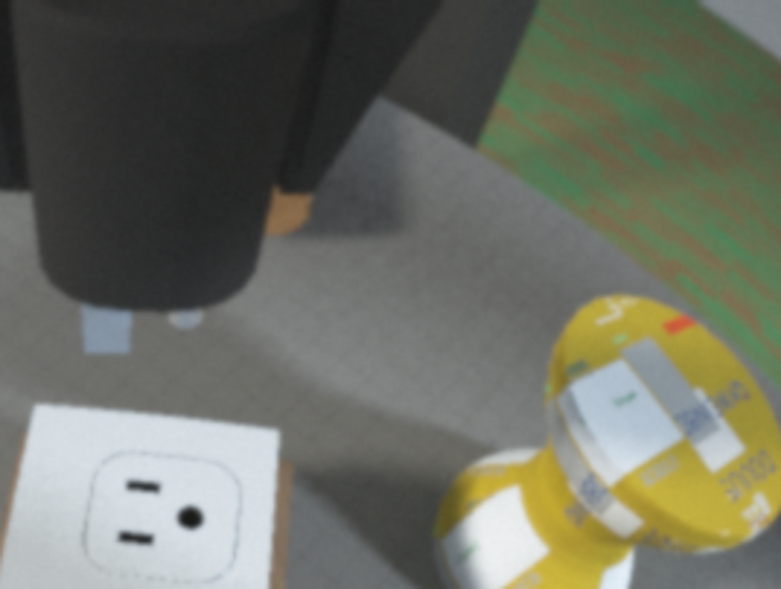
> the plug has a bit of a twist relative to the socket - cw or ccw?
ccw
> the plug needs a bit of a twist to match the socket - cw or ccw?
cw
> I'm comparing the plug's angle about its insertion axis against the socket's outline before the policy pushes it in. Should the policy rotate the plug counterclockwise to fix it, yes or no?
No.
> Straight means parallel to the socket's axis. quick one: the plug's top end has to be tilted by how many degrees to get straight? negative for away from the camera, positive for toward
-2.7°
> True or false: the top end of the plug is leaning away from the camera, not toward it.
False
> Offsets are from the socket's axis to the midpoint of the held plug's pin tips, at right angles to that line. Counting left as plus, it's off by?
4.7 mm
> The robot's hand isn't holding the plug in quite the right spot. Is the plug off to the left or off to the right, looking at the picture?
It's off to the left.
